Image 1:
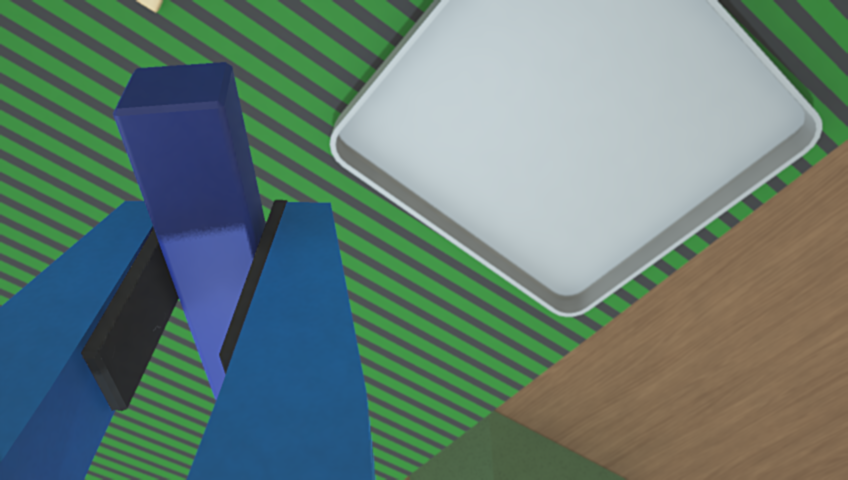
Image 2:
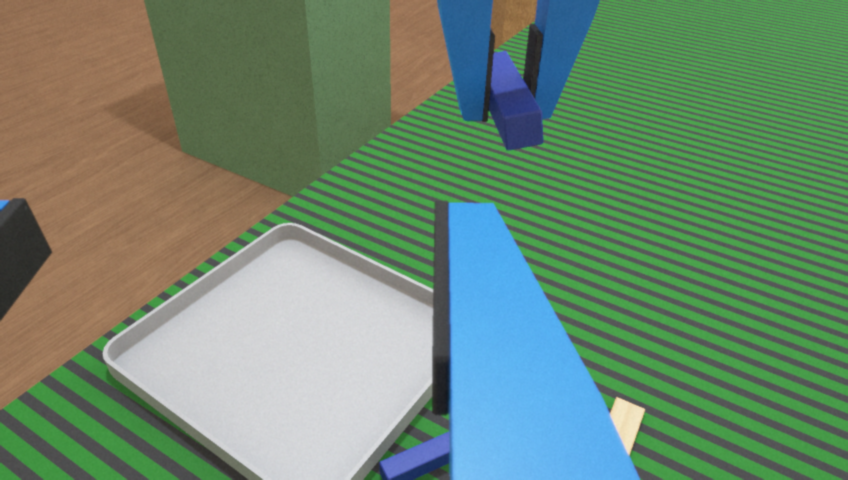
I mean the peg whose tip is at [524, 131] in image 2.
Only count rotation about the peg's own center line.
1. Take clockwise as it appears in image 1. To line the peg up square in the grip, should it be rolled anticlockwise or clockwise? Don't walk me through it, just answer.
Clockwise
